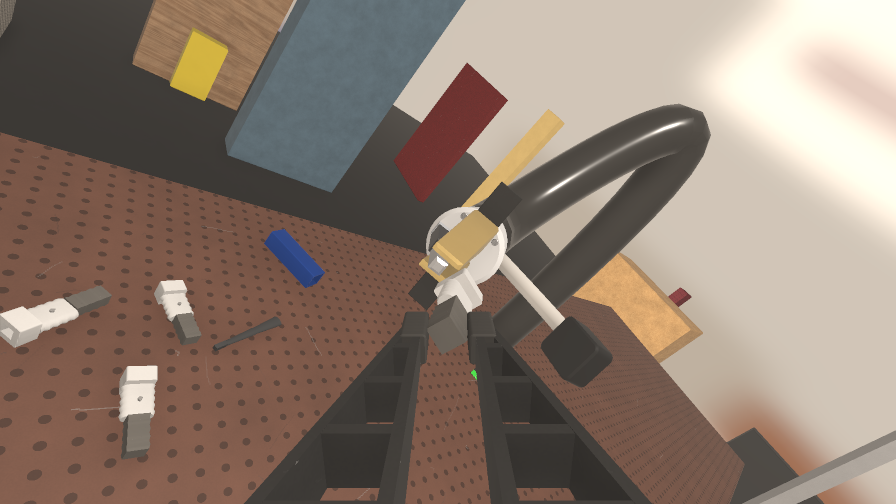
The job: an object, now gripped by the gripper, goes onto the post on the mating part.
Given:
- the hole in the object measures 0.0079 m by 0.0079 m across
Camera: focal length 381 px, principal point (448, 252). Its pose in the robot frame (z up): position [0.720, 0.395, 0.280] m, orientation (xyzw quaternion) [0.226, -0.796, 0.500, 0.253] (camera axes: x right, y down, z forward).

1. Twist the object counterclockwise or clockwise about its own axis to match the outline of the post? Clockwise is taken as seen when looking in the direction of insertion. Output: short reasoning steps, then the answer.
Across its leading end, its midline runs from (451, 275) to (468, 304)
Matched to the post, that would run from (446, 279) to (473, 300)
So it's rolled about 19° clockwise
Final answer: counterclockwise
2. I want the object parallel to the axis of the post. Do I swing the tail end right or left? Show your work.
Leading end at (460, 289)
50 mm back along its center line: (446, 332)
If it were straight, that would be at (464, 345)
The difference has a component of 17.7 px left
At about 2.97 px/mm, that's 17.7 / 2.97 = 6.0 mm
Its tail end leans asin(6.0 / 50) = 7° that way, so its leading end points right
Final answer: right
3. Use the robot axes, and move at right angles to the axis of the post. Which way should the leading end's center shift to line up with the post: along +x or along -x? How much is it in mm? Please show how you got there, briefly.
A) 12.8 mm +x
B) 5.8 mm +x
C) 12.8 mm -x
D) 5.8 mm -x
Move right ≈ -10.4 mm, along [-0.77, -0.11, 0.63]
Move to the far side ≈ -7.5 mm, along [-0.64, 0.13, -0.75]
x: -10.4 × -0.77 + -7.5 × -0.64 = 12.8 mm
Final answer: A
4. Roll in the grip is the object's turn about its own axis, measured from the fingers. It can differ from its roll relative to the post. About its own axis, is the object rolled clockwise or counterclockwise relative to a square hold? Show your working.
Across its leading end, its midline runs from (451, 275) to (468, 304)
Square in the fingers, that would run from (460, 273) to (459, 306)
So it's rolled about 32° counterclockwise
Final answer: counterclockwise
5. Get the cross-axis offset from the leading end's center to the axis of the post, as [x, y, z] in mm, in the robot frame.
[12.8, 0.2, -1.0]
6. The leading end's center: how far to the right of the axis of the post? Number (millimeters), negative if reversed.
+10.4
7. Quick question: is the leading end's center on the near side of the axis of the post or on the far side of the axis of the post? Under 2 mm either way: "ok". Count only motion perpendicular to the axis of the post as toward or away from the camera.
far side
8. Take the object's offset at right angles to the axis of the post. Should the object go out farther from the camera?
No
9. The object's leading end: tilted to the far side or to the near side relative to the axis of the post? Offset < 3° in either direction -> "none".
far side
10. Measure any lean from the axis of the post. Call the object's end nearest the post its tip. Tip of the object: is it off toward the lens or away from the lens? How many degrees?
Away from the lens, 5°
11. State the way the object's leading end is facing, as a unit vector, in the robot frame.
[-0.15, -0.98, -0.16]
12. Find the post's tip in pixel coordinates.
(438, 267)
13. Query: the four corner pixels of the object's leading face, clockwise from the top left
(436, 283), (465, 267), (483, 296), (454, 312)
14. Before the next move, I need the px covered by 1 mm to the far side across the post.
1.9
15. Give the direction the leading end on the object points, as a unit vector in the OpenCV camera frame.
[0.12, -0.19, 0.98]
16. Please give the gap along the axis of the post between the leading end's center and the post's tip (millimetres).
11.5 mm
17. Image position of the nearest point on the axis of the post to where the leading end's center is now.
(437, 274)
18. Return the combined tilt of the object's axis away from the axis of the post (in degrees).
9°
